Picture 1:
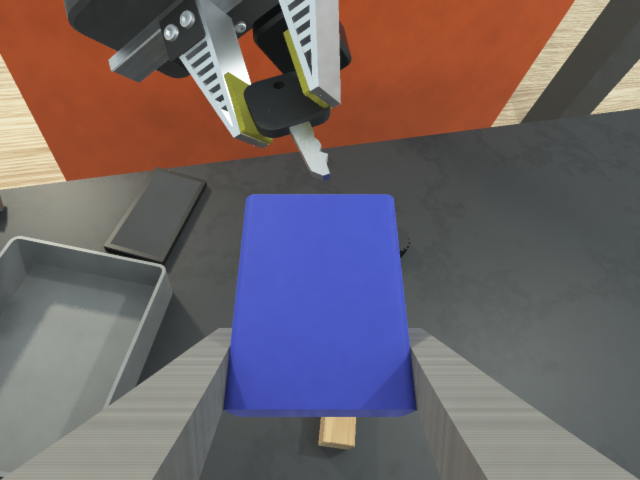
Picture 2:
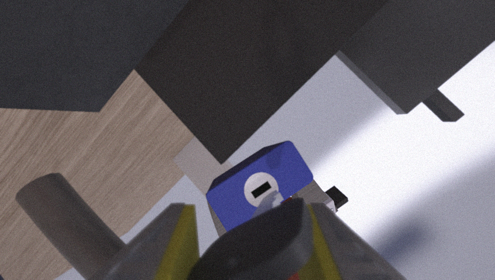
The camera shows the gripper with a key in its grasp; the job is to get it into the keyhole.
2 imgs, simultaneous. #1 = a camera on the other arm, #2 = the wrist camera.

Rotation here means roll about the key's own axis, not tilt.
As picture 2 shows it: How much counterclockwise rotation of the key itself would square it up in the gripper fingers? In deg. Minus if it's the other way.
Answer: -31
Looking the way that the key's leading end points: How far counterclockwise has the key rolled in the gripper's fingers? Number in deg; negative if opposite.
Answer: 31
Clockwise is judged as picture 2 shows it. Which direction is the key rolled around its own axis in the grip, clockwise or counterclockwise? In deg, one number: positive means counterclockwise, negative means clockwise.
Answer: 31
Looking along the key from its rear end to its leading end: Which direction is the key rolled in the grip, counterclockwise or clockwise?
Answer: Counterclockwise
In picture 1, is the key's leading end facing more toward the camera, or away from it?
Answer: Toward
